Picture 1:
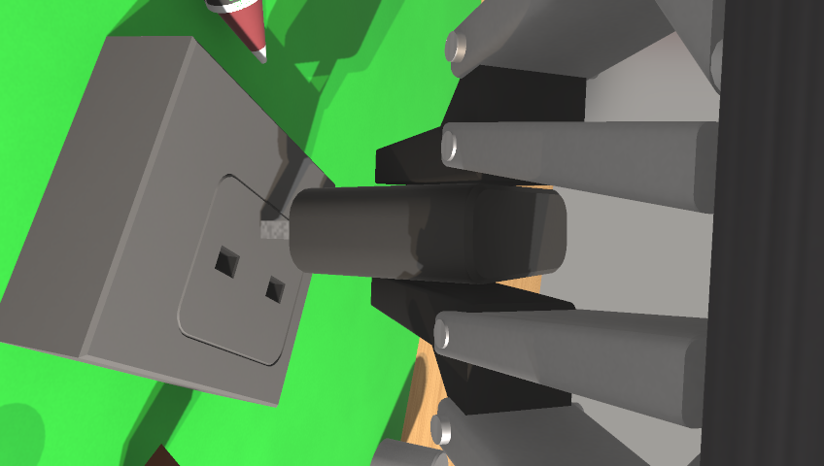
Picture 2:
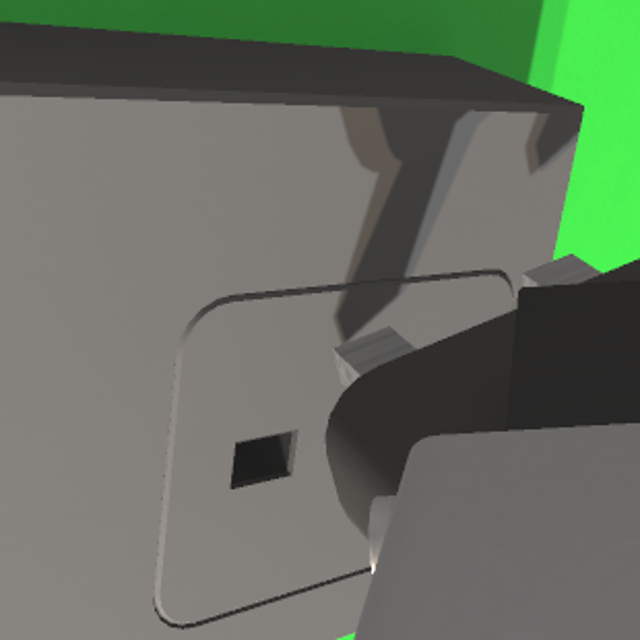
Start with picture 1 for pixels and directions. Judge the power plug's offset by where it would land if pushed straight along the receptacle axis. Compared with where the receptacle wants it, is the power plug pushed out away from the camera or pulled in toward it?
Pushed out
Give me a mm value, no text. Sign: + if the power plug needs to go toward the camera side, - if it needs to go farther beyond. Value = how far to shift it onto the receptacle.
12
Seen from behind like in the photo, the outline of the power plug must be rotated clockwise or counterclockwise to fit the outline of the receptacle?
clockwise
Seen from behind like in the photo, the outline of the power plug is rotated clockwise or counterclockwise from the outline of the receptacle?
counterclockwise
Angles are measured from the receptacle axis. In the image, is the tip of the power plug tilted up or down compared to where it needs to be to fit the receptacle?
down
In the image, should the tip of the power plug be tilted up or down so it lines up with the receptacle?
up
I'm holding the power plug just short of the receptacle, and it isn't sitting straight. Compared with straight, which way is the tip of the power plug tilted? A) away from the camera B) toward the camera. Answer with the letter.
A
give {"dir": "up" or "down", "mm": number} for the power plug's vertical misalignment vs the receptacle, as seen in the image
{"dir": "up", "mm": 13}
